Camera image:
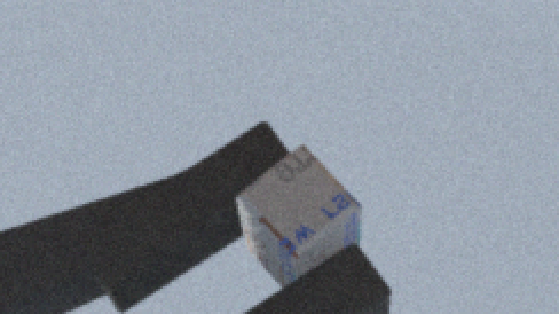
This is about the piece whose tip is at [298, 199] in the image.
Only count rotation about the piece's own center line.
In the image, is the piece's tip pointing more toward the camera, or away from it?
Toward
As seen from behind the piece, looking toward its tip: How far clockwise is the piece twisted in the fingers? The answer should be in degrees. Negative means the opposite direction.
6
